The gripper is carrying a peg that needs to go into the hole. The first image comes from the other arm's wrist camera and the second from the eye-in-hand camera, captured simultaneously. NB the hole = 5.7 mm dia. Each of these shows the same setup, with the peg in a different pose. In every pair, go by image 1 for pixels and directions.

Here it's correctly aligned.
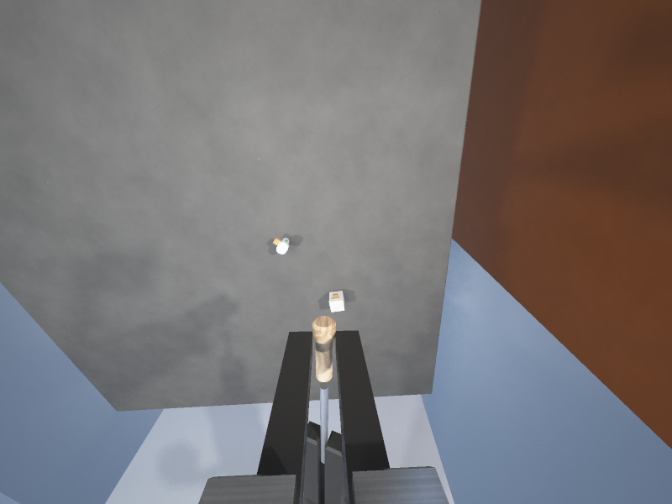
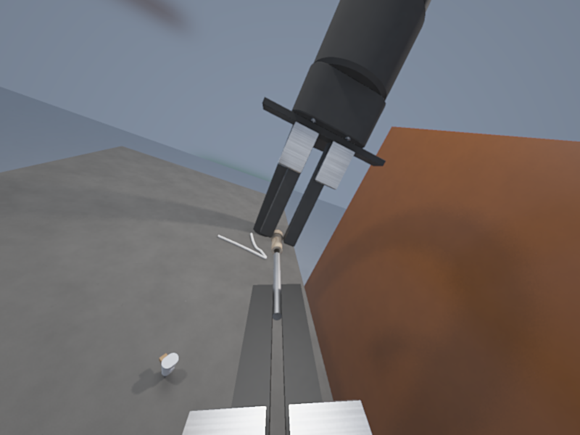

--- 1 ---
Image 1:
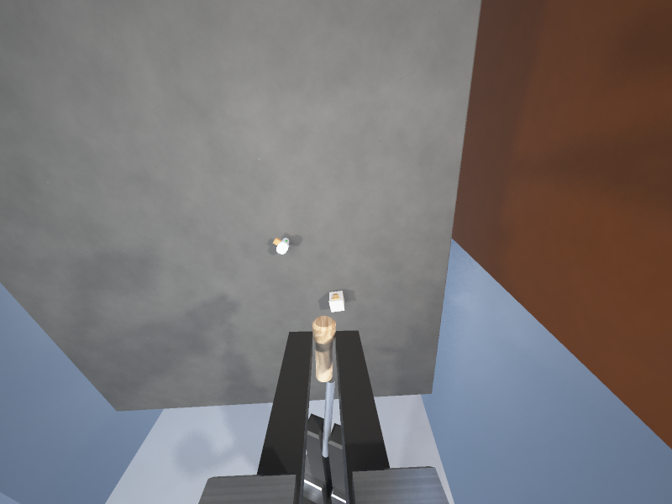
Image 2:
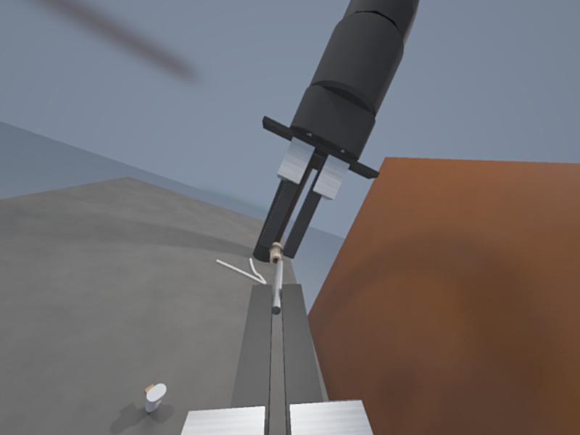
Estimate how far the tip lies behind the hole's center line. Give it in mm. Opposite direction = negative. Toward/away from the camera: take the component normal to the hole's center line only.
-0.4
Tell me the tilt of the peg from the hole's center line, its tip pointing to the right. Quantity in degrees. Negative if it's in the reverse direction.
3
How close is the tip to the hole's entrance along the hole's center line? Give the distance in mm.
2.5 mm
